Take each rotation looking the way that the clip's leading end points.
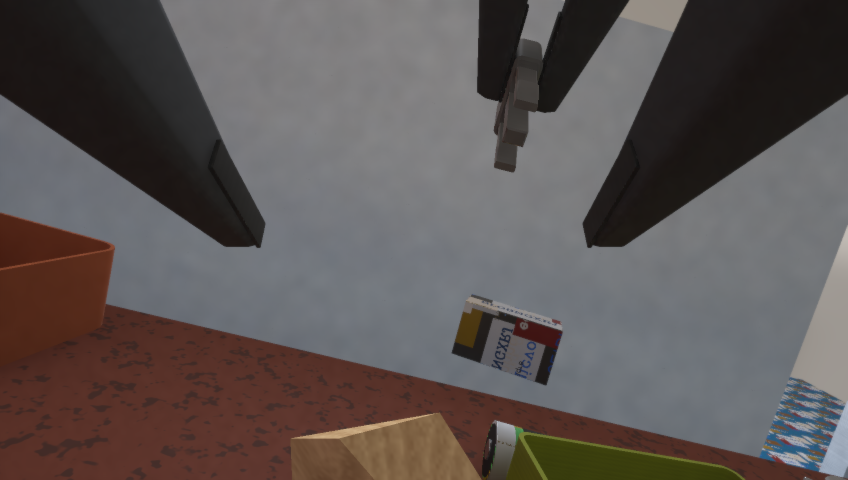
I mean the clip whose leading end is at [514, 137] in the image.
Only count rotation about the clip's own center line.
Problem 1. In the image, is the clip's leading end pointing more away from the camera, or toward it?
Toward

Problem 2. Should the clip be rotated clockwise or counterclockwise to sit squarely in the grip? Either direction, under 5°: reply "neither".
neither
